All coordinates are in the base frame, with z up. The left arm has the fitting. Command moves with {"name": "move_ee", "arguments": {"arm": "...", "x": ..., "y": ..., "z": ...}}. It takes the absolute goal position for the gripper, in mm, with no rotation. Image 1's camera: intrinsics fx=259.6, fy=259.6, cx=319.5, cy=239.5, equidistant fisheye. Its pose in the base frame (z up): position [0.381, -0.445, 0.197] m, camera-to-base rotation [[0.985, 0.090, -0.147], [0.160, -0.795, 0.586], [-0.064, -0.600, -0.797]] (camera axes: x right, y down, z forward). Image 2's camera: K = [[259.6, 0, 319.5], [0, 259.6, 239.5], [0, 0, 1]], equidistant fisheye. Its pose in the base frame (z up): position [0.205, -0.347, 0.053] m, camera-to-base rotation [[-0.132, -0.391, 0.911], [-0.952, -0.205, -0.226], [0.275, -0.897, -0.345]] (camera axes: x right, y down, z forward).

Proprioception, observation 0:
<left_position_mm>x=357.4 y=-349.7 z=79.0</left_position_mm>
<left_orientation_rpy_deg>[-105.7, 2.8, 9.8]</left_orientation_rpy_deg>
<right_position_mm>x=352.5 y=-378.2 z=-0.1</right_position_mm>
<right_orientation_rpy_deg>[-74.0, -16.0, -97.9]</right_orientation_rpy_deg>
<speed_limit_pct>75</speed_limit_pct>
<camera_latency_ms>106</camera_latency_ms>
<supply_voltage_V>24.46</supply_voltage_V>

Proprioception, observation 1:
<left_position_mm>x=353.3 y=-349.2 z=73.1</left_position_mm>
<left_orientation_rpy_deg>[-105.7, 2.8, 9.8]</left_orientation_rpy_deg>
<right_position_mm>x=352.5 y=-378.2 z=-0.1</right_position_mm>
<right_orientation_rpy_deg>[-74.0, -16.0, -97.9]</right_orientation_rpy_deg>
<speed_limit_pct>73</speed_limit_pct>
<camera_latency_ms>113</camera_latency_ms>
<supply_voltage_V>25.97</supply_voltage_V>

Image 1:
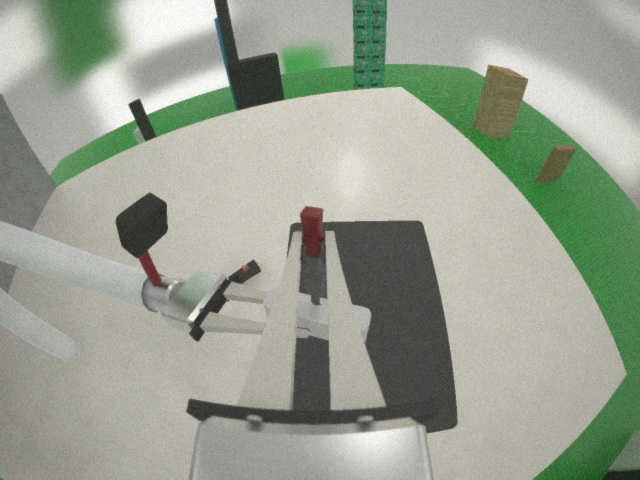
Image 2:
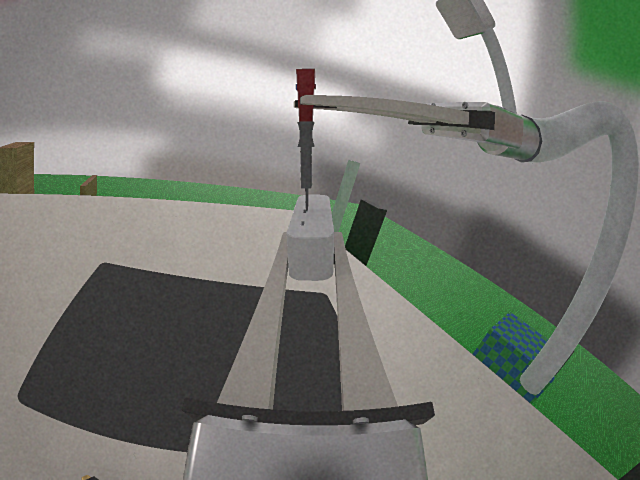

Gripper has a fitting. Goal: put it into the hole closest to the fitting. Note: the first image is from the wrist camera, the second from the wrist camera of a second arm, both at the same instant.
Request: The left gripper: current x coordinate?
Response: 353.3
